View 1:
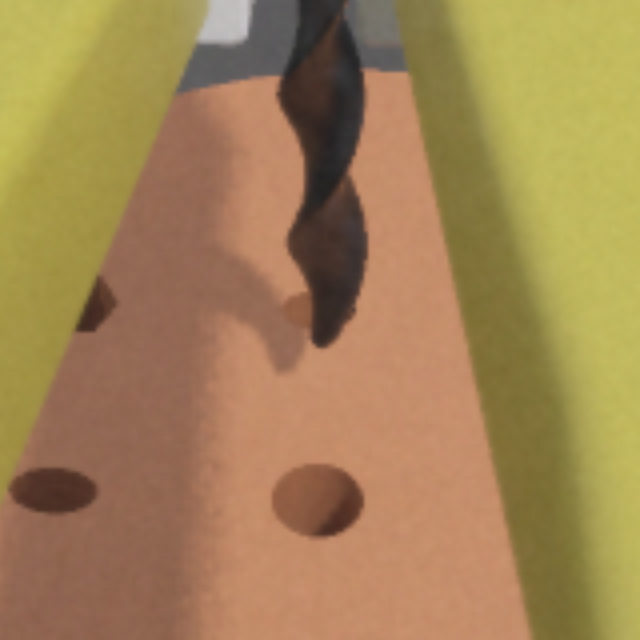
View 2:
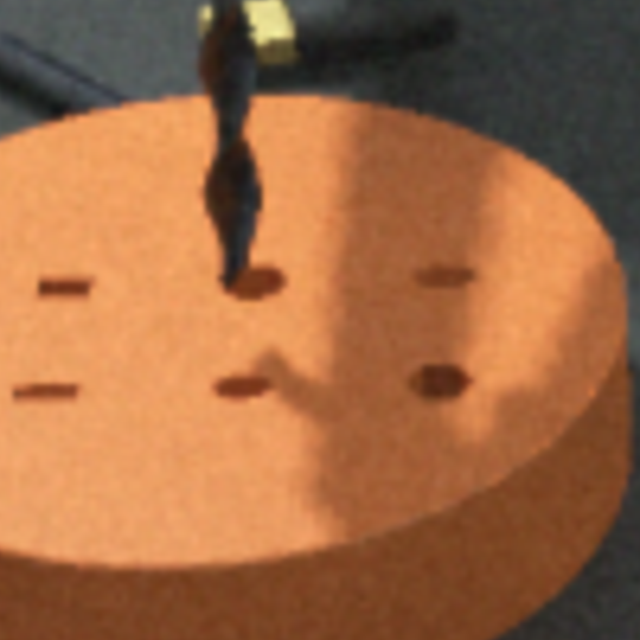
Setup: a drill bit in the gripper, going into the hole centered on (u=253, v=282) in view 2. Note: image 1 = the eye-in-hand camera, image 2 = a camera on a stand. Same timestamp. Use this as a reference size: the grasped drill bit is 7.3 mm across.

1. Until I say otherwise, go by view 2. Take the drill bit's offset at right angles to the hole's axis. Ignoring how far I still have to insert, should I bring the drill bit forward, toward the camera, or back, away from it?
I should bring it back.

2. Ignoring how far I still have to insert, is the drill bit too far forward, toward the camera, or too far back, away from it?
It's too far forward.

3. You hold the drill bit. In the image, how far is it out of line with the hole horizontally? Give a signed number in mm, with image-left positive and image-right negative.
+2.3 mm

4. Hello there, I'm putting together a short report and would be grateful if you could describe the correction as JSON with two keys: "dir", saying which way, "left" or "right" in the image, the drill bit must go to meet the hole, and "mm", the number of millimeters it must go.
{"dir": "right", "mm": 2.3}

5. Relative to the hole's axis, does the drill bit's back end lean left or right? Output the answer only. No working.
right

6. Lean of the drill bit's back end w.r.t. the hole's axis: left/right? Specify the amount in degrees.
right, 3°
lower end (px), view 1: [329, 319]
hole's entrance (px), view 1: [317, 500]
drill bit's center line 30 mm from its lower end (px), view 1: [320, 84]
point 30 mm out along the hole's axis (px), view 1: [325, 290]
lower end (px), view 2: [234, 270]
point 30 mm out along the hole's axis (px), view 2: [235, 77]
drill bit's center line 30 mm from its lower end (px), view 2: [226, 58]
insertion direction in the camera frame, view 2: [0.07, 0.84, 0.54]
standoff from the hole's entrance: 10.4 mm
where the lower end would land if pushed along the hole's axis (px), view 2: [240, 341]
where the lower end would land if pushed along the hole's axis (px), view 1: [326, 387]
